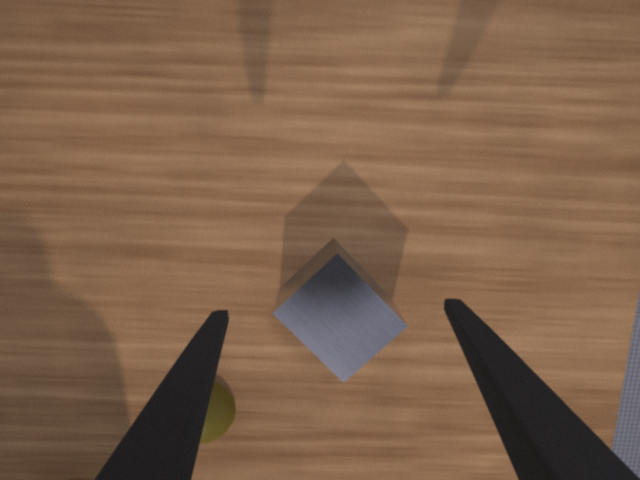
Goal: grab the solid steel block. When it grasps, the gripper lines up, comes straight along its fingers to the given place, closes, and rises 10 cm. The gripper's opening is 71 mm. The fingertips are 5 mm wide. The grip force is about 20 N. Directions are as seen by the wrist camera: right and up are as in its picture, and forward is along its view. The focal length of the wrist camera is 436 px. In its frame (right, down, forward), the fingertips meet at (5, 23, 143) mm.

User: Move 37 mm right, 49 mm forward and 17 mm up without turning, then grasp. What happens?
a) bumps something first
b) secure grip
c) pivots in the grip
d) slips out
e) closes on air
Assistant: a
